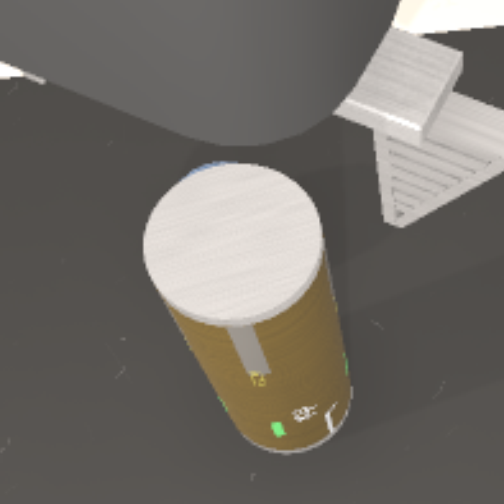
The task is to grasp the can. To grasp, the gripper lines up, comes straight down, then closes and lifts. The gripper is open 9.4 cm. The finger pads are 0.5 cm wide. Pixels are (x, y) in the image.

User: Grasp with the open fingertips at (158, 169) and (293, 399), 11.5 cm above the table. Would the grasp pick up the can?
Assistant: Yes.
